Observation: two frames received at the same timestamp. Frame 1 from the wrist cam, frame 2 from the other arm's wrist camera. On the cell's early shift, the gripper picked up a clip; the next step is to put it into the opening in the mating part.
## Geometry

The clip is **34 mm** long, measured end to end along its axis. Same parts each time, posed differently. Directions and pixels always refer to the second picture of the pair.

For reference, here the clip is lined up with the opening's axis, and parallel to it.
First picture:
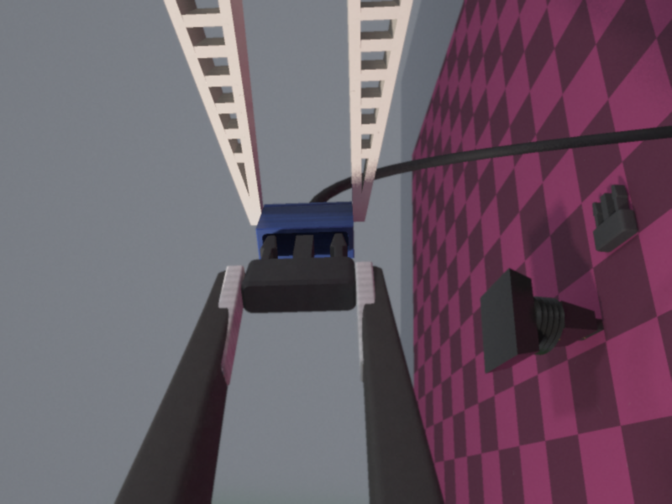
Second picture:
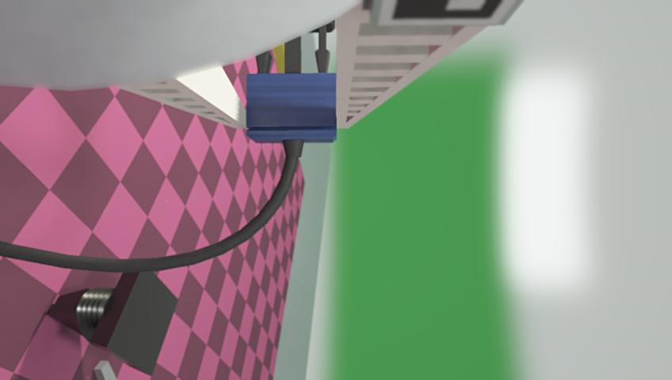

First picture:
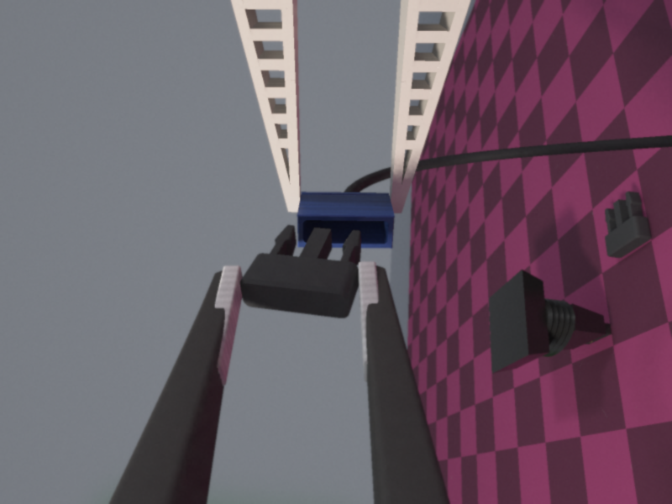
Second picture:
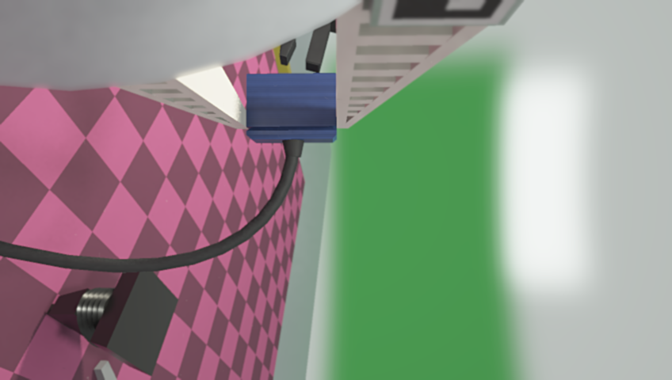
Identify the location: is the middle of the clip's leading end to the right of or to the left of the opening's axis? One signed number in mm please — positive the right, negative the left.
7.3
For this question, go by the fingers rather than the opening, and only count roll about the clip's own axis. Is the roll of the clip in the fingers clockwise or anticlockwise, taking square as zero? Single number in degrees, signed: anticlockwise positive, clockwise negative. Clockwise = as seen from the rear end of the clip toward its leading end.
1
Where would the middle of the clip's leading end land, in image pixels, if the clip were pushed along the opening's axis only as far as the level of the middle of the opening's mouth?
[312, 78]

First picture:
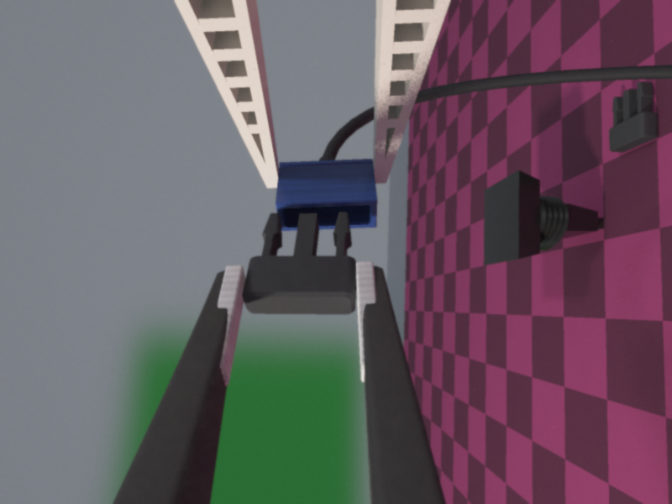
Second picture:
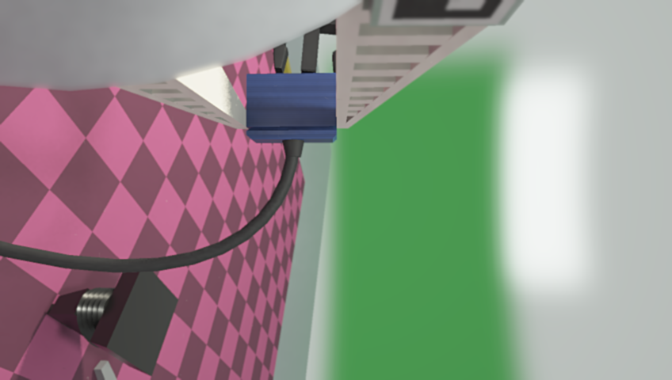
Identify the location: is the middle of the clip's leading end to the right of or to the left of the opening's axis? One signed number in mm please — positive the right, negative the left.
5.7
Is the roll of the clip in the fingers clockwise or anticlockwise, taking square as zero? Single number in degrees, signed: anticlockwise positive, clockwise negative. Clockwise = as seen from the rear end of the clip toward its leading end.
3
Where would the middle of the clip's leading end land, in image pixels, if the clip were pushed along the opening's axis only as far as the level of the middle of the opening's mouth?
[308, 78]
